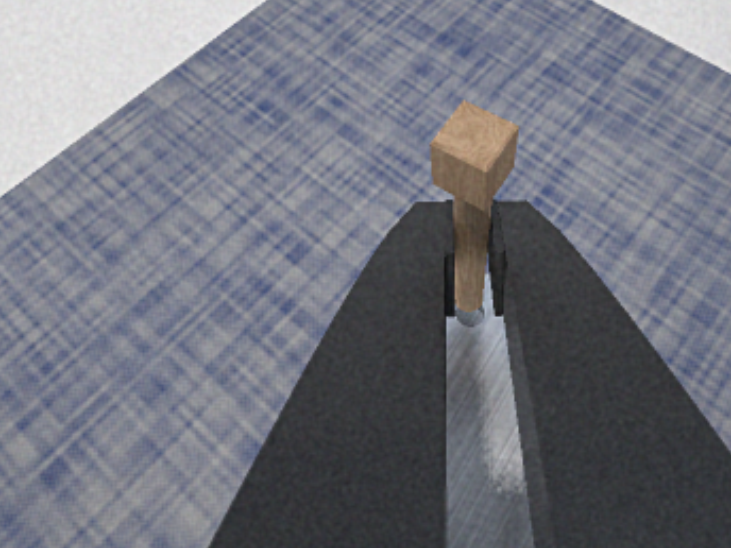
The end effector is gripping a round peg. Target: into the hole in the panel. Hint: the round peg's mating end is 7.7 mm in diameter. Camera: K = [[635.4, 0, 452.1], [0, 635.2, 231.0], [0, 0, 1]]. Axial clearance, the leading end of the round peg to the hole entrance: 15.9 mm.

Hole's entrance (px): x=470, y=313
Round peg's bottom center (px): x=468, y=298
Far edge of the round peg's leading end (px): x=469, y=285
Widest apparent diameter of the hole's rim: 29 px
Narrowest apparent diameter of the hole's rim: 27 px
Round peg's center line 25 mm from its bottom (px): x=470, y=258
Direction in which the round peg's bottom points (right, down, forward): [0.01, 0.47, 0.88]
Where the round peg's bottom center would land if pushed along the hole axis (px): x=468, y=319
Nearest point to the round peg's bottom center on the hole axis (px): x=471, y=292
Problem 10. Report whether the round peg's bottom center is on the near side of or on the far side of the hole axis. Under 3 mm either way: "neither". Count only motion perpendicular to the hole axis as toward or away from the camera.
neither
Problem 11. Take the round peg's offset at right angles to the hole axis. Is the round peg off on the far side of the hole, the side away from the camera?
No
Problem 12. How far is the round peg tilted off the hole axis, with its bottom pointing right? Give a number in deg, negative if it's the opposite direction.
0
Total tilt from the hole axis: 0°
